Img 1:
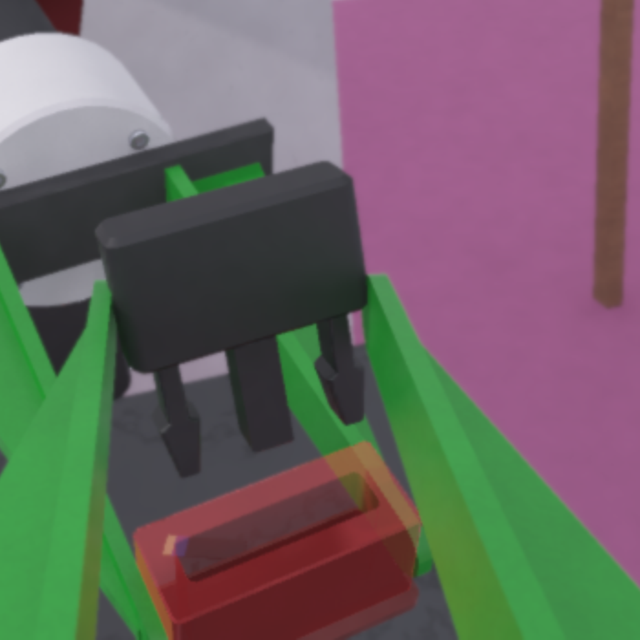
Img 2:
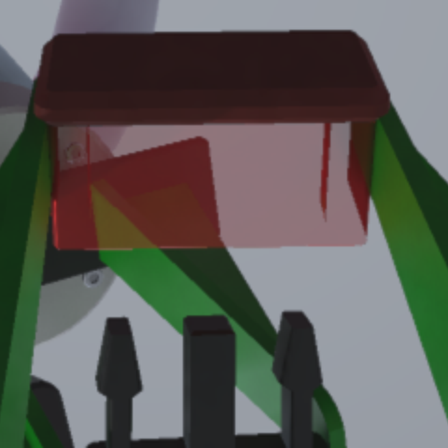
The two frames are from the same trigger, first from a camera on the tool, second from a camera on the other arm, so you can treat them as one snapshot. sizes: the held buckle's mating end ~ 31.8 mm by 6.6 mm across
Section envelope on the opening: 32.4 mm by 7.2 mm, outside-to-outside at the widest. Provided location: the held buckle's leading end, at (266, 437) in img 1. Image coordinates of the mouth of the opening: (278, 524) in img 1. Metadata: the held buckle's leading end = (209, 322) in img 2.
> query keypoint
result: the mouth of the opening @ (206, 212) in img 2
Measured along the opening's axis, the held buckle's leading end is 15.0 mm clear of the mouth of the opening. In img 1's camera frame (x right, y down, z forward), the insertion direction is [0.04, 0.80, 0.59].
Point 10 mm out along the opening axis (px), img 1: (280, 484)
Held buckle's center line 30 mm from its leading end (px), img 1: (233, 254)
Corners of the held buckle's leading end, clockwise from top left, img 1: (169, 454), (346, 398), (364, 420), (180, 479)
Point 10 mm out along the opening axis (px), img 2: (205, 270)
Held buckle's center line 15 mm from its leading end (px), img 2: (208, 427)
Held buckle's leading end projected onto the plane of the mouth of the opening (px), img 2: (210, 233)
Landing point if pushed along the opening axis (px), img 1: (265, 499)
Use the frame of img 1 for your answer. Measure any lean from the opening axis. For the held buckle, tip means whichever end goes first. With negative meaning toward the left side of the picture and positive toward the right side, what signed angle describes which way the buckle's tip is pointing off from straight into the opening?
+10°
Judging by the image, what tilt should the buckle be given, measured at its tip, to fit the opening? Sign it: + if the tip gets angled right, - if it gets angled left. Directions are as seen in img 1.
-10°
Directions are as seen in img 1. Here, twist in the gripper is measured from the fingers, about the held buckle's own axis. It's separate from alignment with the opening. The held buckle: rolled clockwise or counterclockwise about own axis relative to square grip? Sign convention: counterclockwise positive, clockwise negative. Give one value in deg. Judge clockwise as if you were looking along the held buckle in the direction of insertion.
14
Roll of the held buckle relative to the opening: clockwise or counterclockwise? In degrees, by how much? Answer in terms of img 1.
Clockwise, 6°
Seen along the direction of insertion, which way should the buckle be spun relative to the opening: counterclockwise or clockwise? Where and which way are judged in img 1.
It should be spun counterclockwise.
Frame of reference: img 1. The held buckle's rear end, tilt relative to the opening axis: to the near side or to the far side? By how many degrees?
Far side, 17°
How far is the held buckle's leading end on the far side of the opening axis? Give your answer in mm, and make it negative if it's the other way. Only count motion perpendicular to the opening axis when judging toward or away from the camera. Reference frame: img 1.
4.4
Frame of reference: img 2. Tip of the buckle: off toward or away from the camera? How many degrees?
Away, 20°
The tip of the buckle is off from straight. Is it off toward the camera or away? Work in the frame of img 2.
away
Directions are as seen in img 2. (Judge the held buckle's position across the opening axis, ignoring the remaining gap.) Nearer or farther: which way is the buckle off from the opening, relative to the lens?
Nearer
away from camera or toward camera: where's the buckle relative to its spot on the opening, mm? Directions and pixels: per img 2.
toward camera, 4.8 mm
